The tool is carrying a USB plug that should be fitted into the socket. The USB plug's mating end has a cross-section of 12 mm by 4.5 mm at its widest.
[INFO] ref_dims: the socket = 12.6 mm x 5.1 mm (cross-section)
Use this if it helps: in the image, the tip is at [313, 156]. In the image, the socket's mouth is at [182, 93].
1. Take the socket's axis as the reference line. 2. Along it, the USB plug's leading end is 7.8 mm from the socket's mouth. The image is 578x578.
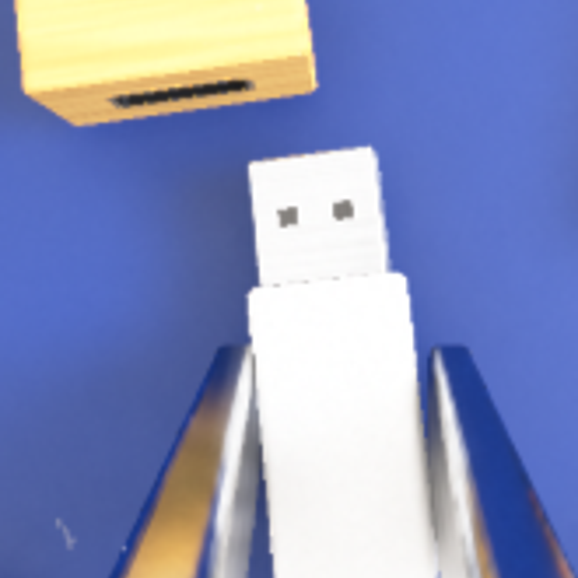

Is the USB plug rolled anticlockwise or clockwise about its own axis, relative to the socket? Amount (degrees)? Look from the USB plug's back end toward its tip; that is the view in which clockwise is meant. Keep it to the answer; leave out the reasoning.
anticlockwise, 9°
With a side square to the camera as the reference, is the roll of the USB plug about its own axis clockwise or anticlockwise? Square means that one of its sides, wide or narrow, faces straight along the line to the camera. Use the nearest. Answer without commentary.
anticlockwise
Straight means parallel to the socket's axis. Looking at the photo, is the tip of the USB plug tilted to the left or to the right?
To the right.
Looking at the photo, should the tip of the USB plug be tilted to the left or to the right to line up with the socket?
To the left.
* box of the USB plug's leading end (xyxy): [247, 145, 377, 166]
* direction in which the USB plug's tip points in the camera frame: [-0.11, -0.98, 0.18]
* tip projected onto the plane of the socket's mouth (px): [302, 78]
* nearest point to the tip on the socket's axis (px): [192, 172]
